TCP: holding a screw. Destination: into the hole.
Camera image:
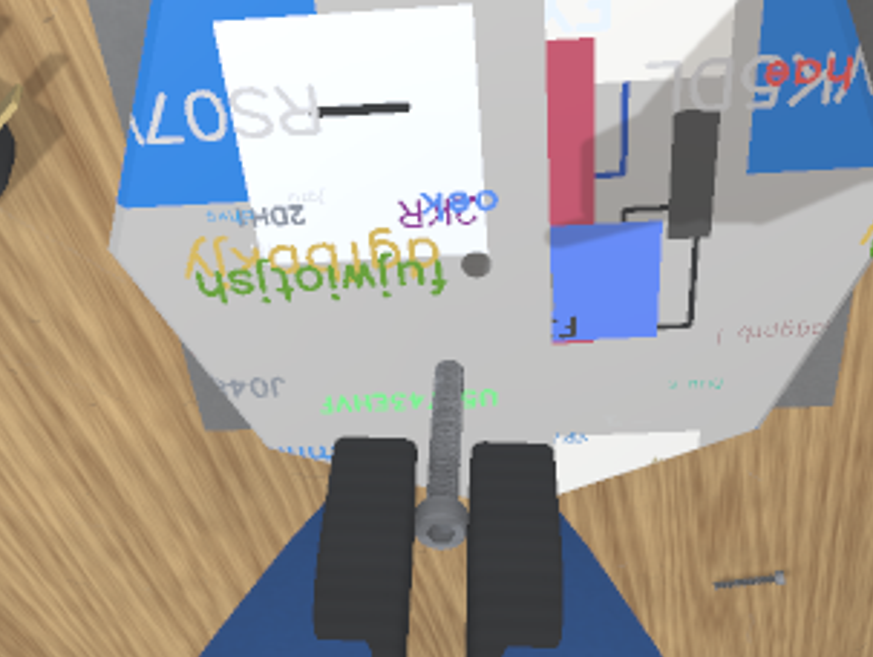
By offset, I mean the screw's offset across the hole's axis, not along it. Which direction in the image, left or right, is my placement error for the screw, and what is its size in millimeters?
Left, 2.5 mm
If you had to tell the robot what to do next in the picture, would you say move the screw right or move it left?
I'd say move it right.
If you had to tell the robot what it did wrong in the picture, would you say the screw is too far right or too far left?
I'd say it's too far left.
